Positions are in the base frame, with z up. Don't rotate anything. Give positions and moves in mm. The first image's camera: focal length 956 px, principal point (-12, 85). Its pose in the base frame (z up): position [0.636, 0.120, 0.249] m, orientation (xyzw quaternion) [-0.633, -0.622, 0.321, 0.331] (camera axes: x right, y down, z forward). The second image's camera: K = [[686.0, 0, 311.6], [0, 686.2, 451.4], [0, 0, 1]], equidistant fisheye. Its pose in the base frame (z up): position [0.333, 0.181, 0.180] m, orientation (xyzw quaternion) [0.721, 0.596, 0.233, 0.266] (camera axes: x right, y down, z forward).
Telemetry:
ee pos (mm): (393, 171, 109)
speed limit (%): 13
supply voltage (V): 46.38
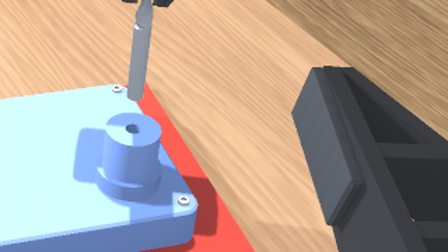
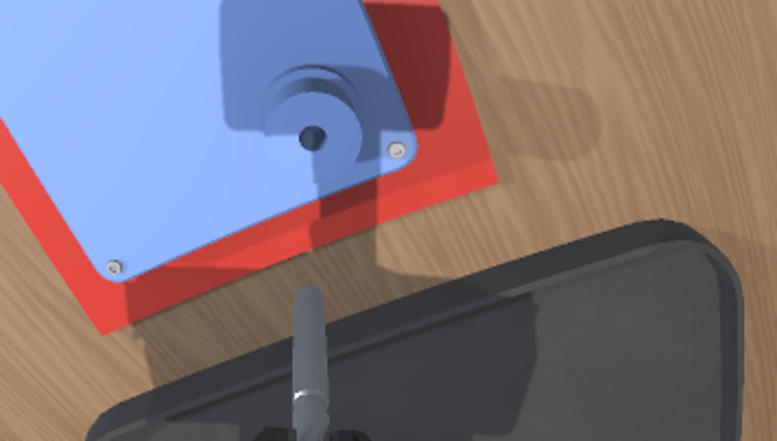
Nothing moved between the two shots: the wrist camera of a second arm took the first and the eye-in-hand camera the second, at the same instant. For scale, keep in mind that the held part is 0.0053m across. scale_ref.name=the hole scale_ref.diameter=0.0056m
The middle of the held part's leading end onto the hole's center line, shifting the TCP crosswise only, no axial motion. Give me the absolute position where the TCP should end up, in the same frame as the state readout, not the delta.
(373, 176, 109)
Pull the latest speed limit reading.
13%
